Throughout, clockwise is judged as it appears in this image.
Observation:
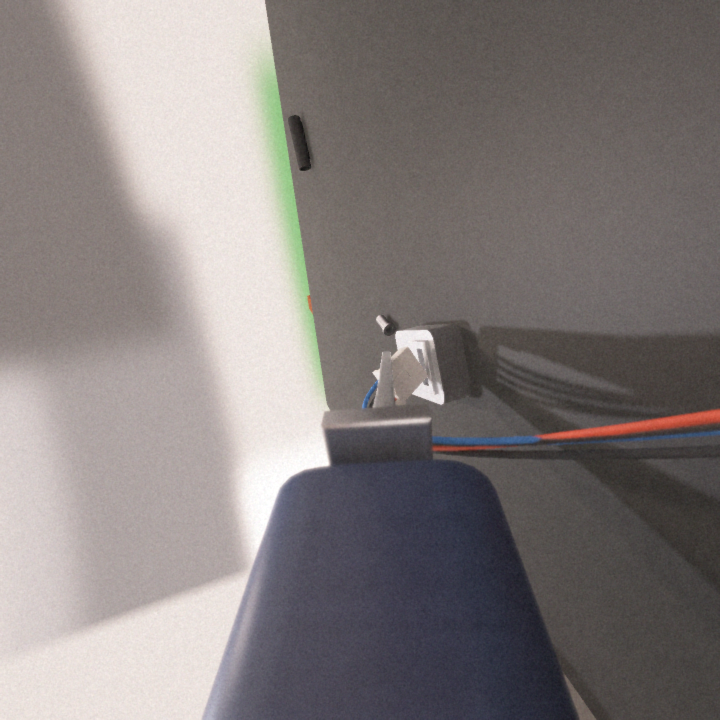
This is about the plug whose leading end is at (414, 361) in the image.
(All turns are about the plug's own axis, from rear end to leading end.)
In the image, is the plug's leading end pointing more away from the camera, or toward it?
away
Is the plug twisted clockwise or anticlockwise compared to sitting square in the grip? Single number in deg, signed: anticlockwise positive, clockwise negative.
22
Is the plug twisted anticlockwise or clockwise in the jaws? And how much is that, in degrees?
anticlockwise, 22 deg
